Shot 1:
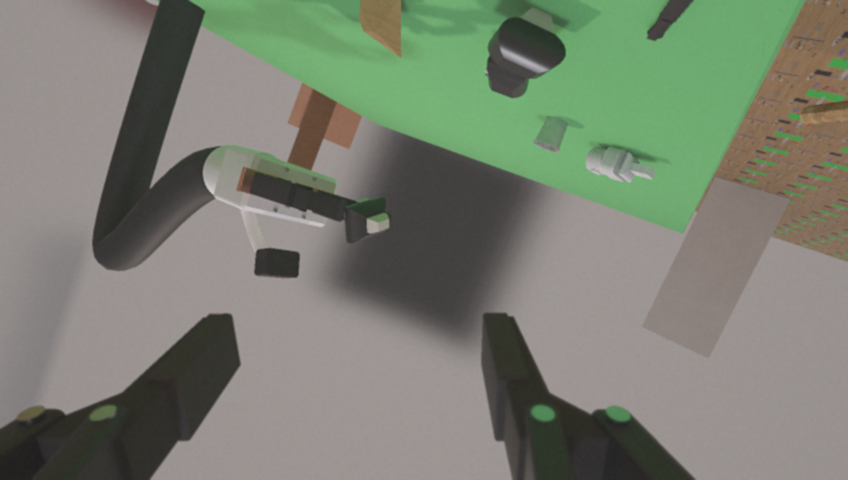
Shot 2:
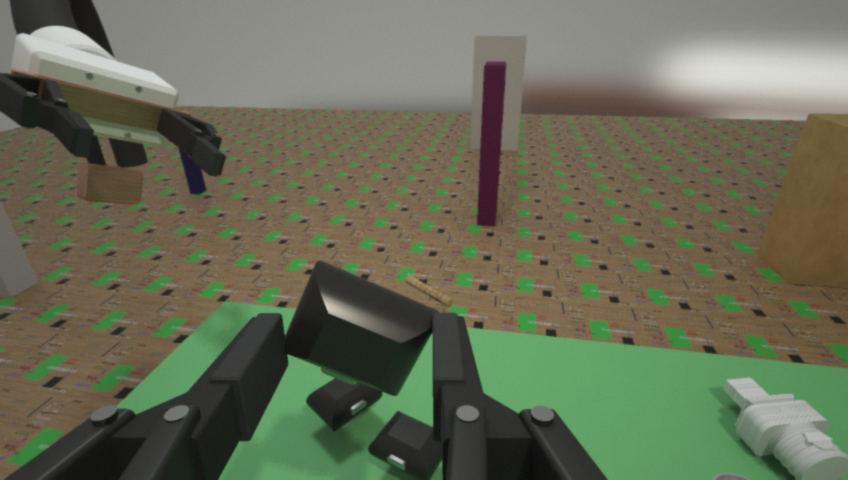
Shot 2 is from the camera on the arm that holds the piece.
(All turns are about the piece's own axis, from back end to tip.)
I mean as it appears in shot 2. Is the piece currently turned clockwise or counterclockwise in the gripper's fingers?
clockwise
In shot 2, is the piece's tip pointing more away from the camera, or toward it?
away
